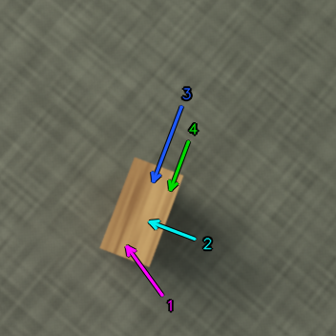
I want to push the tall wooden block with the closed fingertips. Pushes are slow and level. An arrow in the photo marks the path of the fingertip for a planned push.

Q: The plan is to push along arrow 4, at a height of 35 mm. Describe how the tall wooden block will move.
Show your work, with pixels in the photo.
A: The push goes from [188, 141] to [170, 189].
In the photo, it goes mostly down.
The center of mass is at [140, 215].
The push's line passes right of the center of mass.
Pushing down, right of the center of mass, turns it clockwise.
Answer: It slides, and turns clockwise by about 10° (seen from above).
